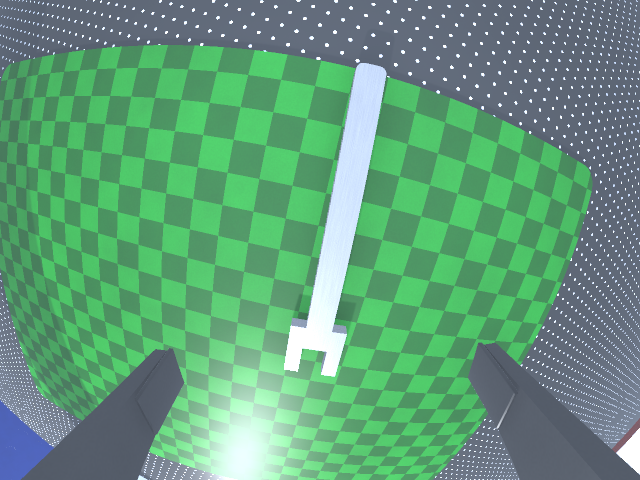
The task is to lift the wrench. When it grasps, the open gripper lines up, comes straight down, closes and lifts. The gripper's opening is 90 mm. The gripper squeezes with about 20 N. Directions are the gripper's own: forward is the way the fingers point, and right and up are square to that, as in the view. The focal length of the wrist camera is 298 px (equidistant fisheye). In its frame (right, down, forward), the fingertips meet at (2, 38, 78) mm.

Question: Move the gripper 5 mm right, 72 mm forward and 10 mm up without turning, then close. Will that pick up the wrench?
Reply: Yes.

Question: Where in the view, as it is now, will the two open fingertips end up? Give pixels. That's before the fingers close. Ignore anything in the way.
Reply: (243, 257) and (422, 253)

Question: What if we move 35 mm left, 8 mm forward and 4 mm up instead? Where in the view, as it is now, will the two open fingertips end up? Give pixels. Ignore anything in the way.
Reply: (107, 332) and (360, 346)

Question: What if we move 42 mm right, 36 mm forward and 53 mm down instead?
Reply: (320, 404) and (490, 385)

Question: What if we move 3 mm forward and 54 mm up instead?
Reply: (146, 184) and (497, 177)

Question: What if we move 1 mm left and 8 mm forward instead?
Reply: (185, 349) and (458, 345)

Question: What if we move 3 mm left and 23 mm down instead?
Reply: (189, 412) and (448, 411)

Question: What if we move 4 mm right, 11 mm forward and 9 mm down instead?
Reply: (207, 368) and (464, 361)

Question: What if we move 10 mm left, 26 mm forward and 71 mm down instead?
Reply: (219, 434) and (397, 435)

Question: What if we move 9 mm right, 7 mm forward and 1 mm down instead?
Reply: (214, 358) and (486, 346)
